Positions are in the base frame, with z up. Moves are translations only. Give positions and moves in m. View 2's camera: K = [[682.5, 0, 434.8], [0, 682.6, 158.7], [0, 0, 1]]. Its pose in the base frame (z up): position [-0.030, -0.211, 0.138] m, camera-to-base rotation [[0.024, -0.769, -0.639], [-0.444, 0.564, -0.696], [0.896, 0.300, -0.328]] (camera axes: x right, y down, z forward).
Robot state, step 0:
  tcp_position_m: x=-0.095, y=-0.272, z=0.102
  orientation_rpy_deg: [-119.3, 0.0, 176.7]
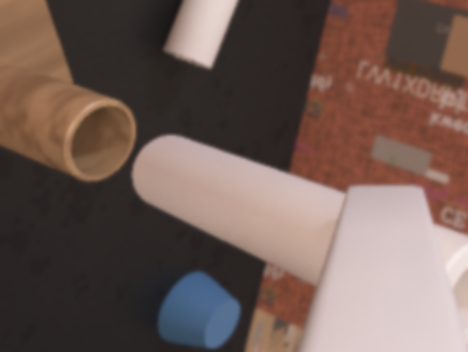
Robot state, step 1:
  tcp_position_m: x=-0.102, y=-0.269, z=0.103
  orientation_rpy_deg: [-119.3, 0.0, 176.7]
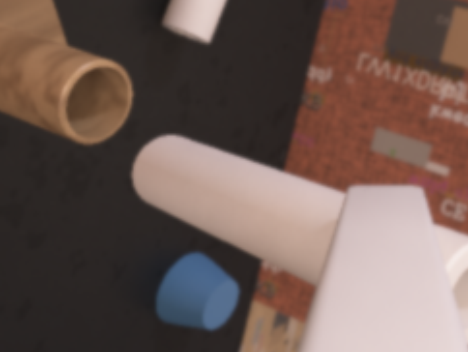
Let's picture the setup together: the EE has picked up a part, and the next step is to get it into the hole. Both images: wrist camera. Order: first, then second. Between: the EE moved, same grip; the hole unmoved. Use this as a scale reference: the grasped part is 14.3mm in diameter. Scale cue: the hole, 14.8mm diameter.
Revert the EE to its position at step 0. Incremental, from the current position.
x=0.007, y=-0.003, z=-0.001

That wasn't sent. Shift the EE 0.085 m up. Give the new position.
x=-0.102, y=-0.269, z=0.188
